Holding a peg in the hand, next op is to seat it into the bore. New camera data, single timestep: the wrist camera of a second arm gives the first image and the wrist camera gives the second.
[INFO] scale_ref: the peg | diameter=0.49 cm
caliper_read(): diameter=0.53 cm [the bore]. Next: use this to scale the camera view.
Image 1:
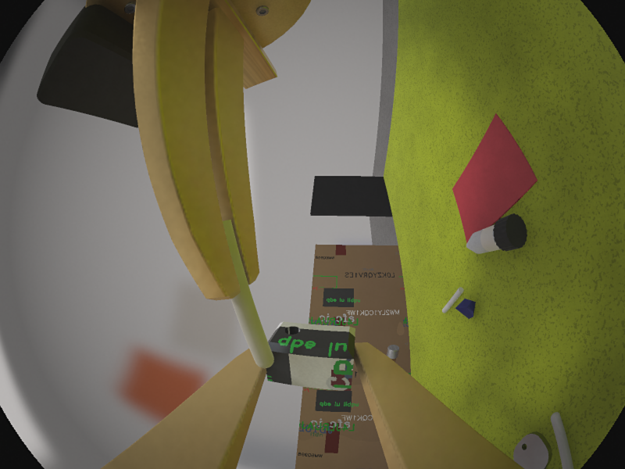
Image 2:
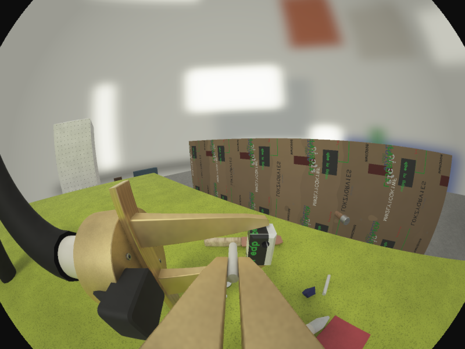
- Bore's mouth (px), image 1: (292, 330)
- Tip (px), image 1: (267, 366)
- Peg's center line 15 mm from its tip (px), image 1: (247, 316)
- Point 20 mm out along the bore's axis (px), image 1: (288, 273)
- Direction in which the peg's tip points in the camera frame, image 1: [0.23, 0.97, 0.09]
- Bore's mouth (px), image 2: (265, 244)
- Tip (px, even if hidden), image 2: (232, 244)
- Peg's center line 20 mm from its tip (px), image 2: (232, 259)
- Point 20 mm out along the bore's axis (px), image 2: (271, 265)
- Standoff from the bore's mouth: 1.2 mm
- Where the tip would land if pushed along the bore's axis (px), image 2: (233, 243)
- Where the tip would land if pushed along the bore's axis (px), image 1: (267, 369)
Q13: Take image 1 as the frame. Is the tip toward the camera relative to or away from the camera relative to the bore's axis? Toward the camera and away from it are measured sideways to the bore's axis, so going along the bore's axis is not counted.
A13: Toward
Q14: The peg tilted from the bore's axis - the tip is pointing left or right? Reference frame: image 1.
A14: Right
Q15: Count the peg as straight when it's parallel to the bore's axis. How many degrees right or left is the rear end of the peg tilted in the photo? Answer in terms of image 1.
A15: 11° left.
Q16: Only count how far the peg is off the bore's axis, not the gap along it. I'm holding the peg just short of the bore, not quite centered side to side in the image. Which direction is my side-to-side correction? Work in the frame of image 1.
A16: Rightward.
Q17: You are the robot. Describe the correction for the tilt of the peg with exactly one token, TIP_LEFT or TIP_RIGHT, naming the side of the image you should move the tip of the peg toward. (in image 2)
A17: TIP_RIGHT
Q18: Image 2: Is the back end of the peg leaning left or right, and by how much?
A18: Right, 2°
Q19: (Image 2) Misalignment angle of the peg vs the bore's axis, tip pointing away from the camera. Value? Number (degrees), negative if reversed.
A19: 12
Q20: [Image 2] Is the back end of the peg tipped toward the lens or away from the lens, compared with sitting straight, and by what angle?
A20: Toward the lens, 12°
